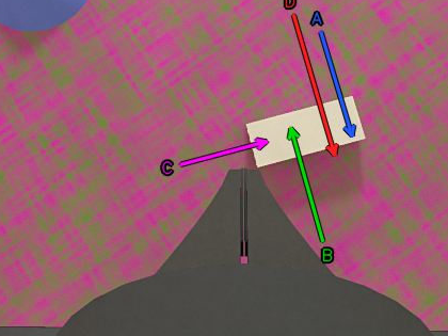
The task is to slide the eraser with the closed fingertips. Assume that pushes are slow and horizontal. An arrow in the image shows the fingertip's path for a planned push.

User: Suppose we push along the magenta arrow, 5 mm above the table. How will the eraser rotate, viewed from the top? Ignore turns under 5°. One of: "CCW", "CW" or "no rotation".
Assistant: no rotation
